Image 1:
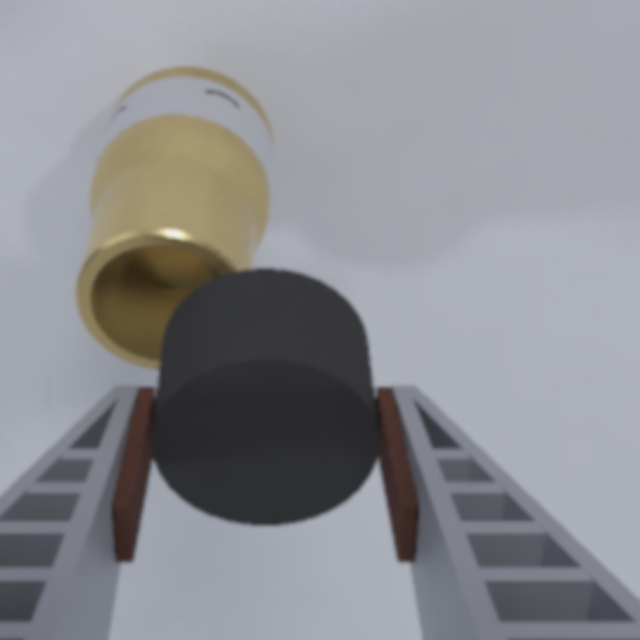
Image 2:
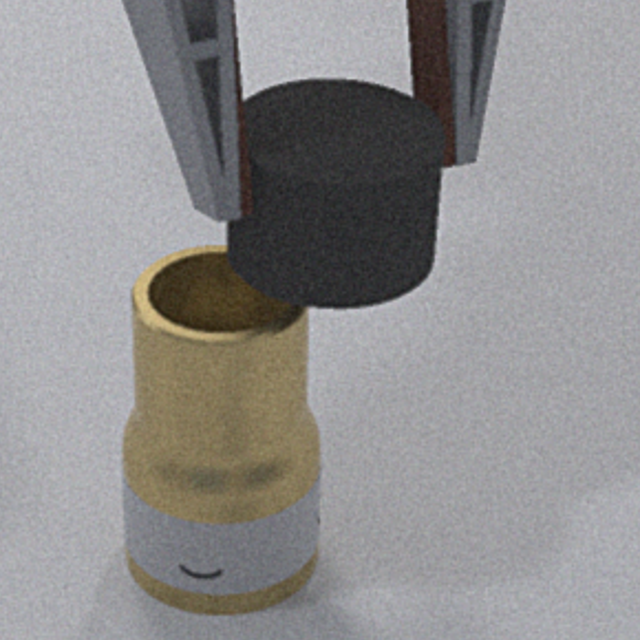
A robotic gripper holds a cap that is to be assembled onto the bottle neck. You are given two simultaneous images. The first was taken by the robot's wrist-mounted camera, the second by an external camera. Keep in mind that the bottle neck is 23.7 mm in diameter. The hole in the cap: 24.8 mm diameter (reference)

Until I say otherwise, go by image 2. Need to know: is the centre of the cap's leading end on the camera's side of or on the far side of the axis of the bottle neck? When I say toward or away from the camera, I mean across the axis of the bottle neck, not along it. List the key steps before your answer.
Image 2: leading end at (330, 253), bottle neck at (220, 291)
Image 1: leading end at (265, 352), bottle neck at (161, 305)
Let g be the gap along the axis, d the offset away from image 2's camera, and s the offset to the right in image 2
s ≈ 14.5 mm
In image 2 it looks 5.0 mm out along the axis: 0.83 g + 0.56 d - 0.01 s = 5.0
In image 1 it looks 3.6 mm out along the axis: 0.6 g - 0.77 d + 0.22 s = 3.6
Solving: g = 4.3 mm, d = 2.8 mm
Final answer: Far side
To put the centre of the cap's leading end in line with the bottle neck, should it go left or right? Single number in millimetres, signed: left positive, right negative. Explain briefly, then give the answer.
Leading end at (330, 253), bottle neck at (220, 291)
Gap along the axis ≈ 4.4 mm
Pushed straight on, it lands at (329, 280)
Its miss has a component of 109.1 px right
Scale that way ≈ 7.53 px/mm
Offset = 109.1 / 7.53 = 14.5 mm
Final answer: 14.5
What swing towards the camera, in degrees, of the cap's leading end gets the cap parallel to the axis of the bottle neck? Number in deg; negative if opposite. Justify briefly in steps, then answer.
If it were straight, the cap would be seen about 57° from end-on
It's seen about 58° from end-on
Its back end leans 58 - 57 = 1° away from the camera, so its leading end points towards the camera
Final answer: -1
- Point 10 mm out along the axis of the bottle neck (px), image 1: (153, 352)
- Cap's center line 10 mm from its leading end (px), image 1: (265, 401)
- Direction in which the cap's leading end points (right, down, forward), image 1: [0.00, -0.65, 0.76]
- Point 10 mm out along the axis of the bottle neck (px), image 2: (220, 227)
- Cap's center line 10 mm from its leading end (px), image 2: (334, 188)
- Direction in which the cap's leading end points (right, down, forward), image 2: [-0.05, 0.83, 0.56]
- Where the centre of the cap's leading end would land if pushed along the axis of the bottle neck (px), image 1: (266, 332)
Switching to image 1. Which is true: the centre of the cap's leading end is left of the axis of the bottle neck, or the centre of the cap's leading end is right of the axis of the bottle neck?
Right
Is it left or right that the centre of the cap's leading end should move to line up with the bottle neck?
Left
